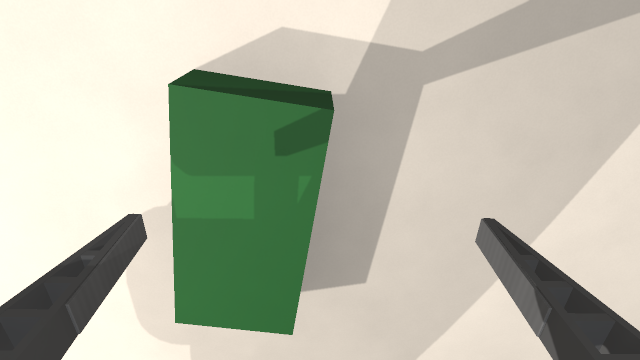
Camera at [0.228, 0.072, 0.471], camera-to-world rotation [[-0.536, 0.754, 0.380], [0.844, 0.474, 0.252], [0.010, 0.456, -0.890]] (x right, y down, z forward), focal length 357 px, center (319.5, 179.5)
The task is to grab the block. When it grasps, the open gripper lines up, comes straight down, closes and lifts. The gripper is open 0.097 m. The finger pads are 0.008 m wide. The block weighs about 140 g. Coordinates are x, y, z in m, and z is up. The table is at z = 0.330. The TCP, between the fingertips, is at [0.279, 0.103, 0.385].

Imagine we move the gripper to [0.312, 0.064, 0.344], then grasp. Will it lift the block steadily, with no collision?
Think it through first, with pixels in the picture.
Open fingertips: [63, 182] and [307, 185]
Their height above the table: 0.014 m
Way in: a finger hits the block at [307, 210].
Answer: No
